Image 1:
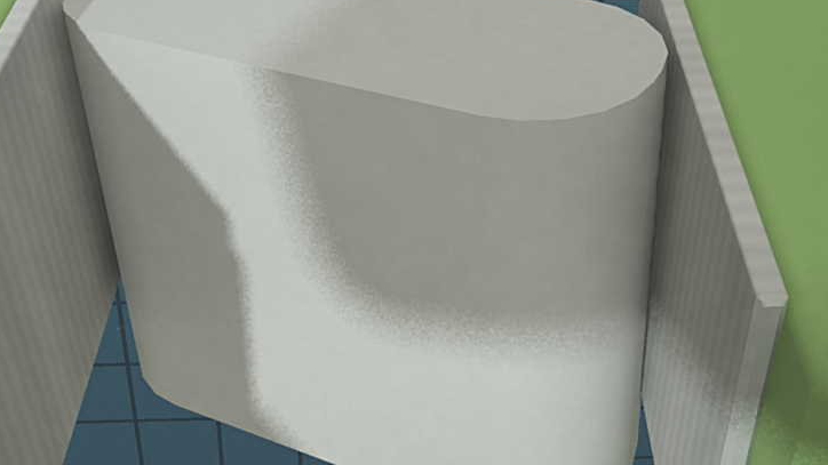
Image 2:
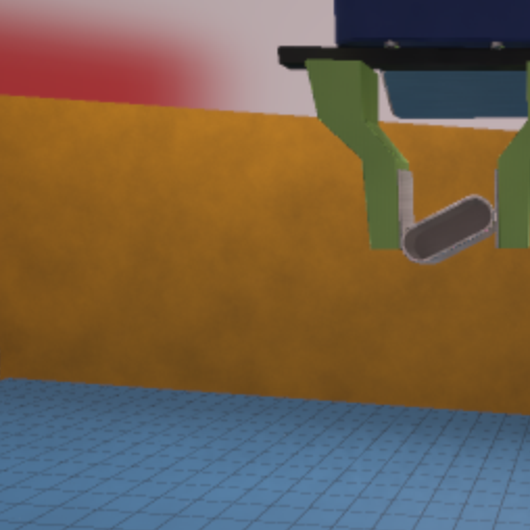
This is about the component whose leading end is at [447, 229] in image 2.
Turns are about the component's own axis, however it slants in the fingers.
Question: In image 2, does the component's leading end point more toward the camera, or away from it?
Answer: Toward
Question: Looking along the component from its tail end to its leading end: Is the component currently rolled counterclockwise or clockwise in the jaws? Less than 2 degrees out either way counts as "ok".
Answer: Clockwise
